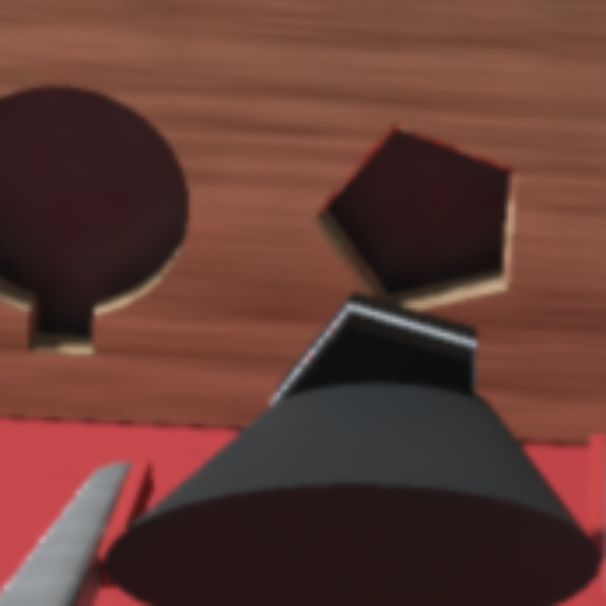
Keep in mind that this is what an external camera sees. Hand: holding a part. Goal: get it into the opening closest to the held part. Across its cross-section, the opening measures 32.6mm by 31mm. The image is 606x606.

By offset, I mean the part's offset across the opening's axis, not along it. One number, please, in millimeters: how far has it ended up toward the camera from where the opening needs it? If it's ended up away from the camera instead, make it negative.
+7 mm

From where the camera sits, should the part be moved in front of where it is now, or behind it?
behind

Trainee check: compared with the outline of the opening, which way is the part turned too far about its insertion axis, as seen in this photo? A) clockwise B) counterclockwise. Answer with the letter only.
B
